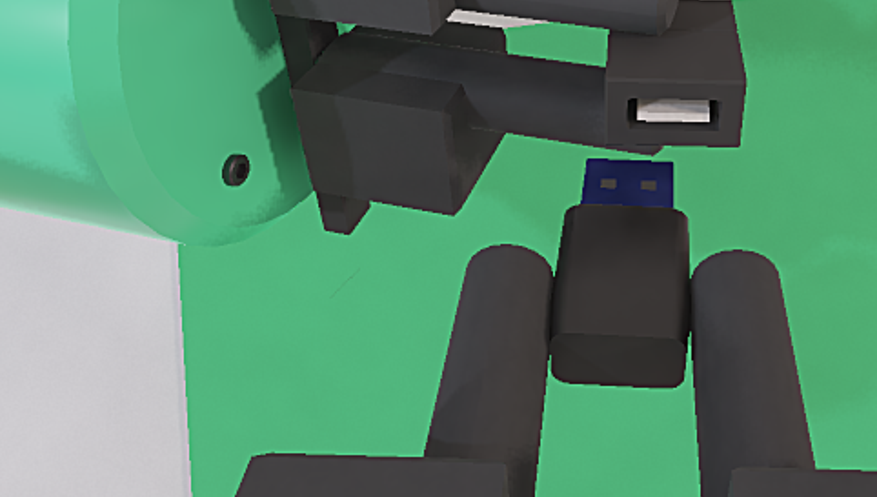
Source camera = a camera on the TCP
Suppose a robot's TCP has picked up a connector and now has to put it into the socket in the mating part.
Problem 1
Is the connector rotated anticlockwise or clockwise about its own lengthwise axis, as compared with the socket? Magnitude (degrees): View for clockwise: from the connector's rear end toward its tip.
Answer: 0 degrees
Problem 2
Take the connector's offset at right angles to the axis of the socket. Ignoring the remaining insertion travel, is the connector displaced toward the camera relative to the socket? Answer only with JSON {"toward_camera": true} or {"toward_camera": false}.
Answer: {"toward_camera": false}
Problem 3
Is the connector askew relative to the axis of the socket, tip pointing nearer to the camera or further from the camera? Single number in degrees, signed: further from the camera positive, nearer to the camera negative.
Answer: 1
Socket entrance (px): (674, 115)
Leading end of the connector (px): (629, 171)
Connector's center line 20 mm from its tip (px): (623, 275)
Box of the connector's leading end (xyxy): [586, 156, 674, 186]
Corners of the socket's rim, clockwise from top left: (627, 98), (722, 100), (719, 131), (626, 129)
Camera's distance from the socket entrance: 11.4 cm
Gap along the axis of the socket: 0.3 mm
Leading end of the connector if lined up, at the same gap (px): (674, 116)
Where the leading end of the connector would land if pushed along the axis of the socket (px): (629, 170)
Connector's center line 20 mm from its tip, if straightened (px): (627, 278)
